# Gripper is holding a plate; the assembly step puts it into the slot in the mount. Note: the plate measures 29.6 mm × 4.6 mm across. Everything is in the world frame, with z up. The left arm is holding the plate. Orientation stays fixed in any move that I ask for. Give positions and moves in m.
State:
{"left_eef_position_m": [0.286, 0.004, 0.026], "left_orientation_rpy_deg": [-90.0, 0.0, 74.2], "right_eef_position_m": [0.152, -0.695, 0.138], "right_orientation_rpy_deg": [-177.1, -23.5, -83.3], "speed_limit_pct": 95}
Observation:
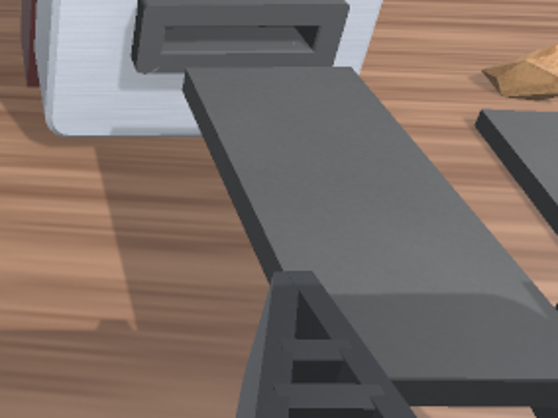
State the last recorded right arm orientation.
[-177.1, -23.5, -83.3]
